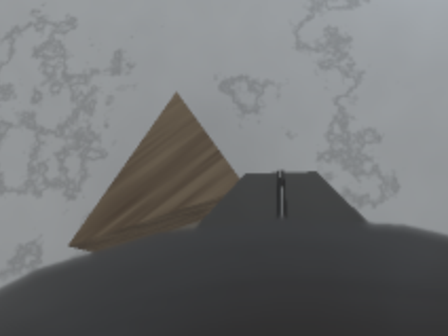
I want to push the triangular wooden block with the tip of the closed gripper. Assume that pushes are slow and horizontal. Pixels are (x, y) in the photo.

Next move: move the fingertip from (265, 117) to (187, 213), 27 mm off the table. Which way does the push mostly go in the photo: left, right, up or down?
down

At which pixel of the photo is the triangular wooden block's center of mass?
(173, 182)

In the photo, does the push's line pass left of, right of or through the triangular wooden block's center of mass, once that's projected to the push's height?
Right of it

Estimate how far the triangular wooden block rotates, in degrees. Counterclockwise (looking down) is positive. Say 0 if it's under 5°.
-52
